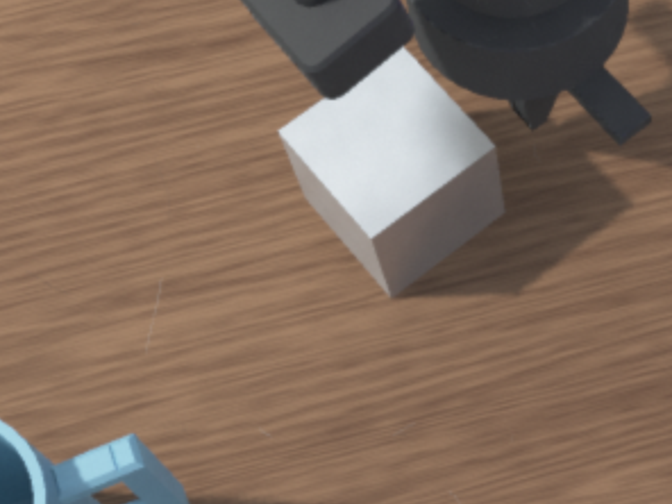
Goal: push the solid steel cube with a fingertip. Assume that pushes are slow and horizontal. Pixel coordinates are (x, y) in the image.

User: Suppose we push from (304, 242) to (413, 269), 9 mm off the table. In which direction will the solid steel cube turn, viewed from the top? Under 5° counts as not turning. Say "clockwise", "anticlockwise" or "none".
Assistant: anticlockwise
